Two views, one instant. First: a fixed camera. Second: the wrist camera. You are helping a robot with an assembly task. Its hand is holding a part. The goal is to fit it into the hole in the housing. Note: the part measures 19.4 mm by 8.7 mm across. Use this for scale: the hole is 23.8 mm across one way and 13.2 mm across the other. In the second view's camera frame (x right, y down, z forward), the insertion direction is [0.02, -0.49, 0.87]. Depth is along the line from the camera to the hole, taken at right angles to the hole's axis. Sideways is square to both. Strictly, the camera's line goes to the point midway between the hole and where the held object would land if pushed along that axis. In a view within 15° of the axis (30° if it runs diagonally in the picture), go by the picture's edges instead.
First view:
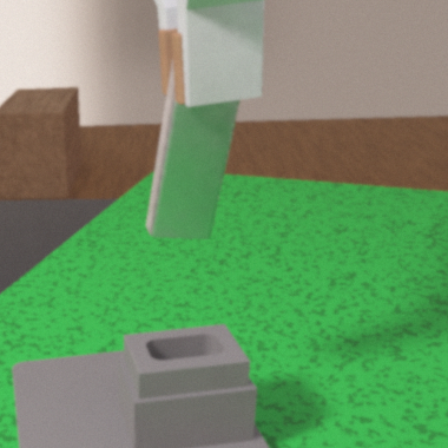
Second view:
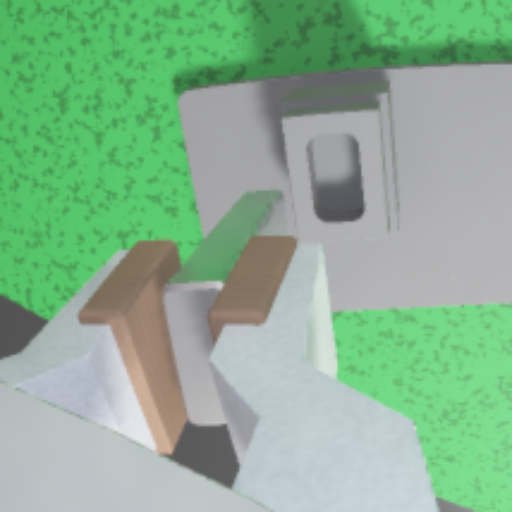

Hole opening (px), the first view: x=184, y=346
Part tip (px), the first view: x=177, y=233
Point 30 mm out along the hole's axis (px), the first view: x=186, y=260
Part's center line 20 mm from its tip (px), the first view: x=189, y=172
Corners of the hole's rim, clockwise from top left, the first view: x=143, y=340, x=214, y=332, x=227, y=353, x=152, y=361
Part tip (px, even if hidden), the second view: x=267, y=236
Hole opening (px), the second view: x=335, y=178
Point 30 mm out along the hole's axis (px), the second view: x=319, y=223
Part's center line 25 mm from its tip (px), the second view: x=246, y=276
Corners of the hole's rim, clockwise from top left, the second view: x=304, y=135, x=357, y=131, x=366, y=220, x=315, y=223
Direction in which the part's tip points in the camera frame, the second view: [-0.06, -0.36, 0.93]
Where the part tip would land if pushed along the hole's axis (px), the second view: x=296, y=181
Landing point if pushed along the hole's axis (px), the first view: x=176, y=331
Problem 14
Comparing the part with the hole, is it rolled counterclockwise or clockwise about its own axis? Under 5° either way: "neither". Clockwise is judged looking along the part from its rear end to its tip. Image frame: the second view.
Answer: neither
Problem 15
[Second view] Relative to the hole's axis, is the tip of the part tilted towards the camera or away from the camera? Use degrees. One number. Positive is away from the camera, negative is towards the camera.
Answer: 9
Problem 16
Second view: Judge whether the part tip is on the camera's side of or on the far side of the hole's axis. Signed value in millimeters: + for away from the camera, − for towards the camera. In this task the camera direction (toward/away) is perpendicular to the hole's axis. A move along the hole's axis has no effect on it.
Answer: 5
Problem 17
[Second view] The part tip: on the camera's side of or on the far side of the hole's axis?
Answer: Far side
